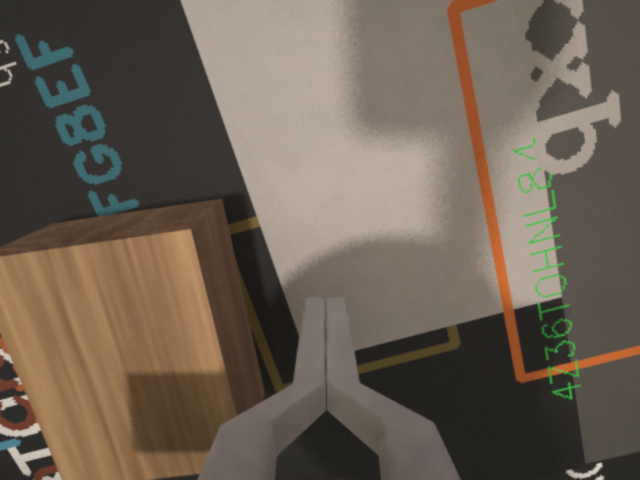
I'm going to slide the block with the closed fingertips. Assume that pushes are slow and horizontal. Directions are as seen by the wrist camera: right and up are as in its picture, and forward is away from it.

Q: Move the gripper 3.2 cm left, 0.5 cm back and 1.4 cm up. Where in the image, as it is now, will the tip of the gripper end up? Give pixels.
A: (195, 260)

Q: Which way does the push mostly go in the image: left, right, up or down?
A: left

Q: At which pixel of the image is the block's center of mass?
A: (146, 339)

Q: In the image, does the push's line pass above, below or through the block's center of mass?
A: Above it

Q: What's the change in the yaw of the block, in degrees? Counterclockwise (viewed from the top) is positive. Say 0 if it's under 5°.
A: 19
